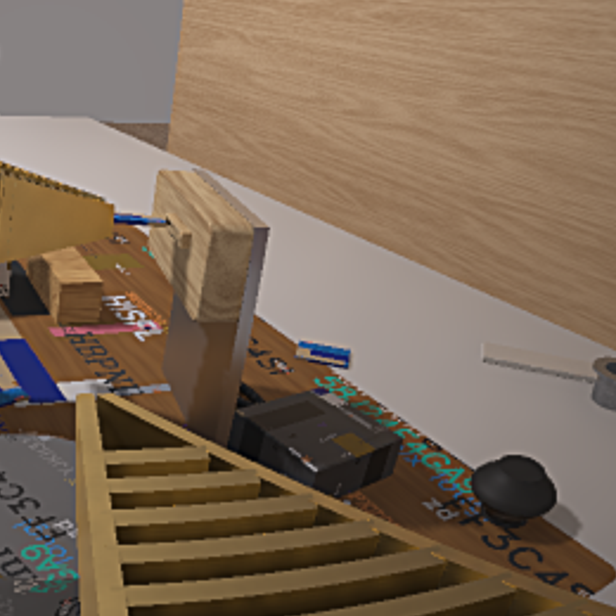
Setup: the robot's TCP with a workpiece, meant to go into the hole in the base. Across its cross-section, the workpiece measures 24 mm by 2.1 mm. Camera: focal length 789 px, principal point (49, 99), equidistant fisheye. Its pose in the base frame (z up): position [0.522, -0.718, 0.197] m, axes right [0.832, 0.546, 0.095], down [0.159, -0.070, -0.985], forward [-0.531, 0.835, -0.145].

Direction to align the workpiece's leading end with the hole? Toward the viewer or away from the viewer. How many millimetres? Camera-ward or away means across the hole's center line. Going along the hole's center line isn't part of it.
Can't tell exactly from this view: probably between 12.0 mm toward and 5.0 mm away. I'd look again from closer, or from another side.
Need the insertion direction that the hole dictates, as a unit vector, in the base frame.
[0.78, 0.62, 0.00]
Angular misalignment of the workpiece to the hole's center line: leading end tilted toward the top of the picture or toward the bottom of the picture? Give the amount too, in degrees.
2° down
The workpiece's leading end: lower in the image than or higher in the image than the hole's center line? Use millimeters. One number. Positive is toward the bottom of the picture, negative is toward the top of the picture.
-3.3
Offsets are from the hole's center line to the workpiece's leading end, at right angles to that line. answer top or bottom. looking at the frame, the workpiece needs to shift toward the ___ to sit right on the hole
bottom
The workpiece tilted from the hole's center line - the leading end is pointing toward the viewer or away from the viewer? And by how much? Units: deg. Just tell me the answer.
1° toward
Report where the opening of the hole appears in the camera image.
(172, 229)
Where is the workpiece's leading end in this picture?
(161, 221)
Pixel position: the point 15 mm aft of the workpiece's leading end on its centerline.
(127, 218)
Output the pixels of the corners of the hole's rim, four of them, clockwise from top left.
(166, 217), (180, 235), (179, 243), (165, 224)
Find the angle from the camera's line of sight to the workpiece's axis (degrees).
77
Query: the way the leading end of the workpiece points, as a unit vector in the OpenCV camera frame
[0.99, 0.11, 0.07]
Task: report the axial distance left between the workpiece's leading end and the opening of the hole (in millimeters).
4.2
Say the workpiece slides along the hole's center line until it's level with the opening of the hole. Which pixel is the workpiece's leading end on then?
(170, 222)
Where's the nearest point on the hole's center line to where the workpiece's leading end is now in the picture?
(163, 229)
